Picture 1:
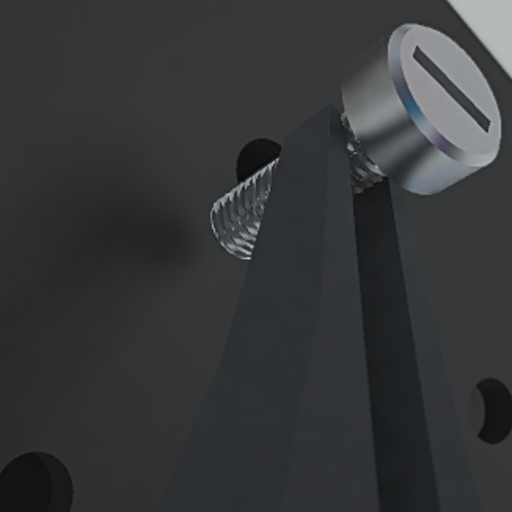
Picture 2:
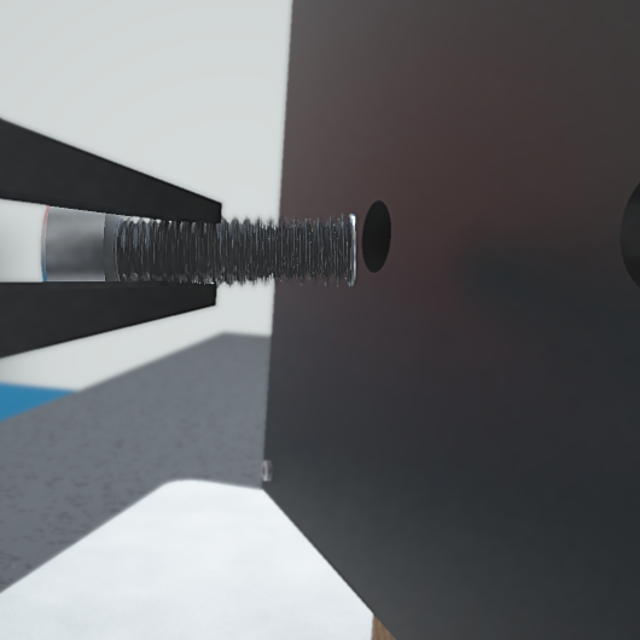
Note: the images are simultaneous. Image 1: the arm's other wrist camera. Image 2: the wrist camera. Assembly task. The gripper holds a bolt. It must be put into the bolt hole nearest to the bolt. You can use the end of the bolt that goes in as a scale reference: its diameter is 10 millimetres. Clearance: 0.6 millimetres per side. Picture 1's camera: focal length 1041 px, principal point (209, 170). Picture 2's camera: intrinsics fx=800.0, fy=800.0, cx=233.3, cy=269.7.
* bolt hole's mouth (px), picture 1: (265, 173)
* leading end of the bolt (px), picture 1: (235, 229)
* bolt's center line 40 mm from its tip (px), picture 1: (451, 90)
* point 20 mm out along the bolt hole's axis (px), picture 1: (346, 149)
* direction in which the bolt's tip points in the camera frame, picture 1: [-0.61, 0.44, 0.66]
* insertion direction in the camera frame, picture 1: [-0.52, 0.17, 0.84]
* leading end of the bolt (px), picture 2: (355, 249)
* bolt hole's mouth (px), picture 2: (375, 236)
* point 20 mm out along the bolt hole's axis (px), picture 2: (251, 227)
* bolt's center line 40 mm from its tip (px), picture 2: (61, 254)
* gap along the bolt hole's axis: 0.96 cm
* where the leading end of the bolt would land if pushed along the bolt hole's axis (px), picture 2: (422, 254)
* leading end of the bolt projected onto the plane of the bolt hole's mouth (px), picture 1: (200, 237)

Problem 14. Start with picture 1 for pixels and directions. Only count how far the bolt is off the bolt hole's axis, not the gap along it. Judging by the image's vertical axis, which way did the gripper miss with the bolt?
Down

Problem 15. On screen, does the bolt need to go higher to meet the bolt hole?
Yes

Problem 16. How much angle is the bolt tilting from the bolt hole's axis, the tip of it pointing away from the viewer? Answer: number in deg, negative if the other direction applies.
-13.4

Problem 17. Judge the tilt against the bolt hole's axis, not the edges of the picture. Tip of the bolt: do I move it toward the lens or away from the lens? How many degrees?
Away from the lens, 13.4°

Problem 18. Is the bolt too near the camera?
Yes

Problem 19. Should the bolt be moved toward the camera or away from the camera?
away from the camera
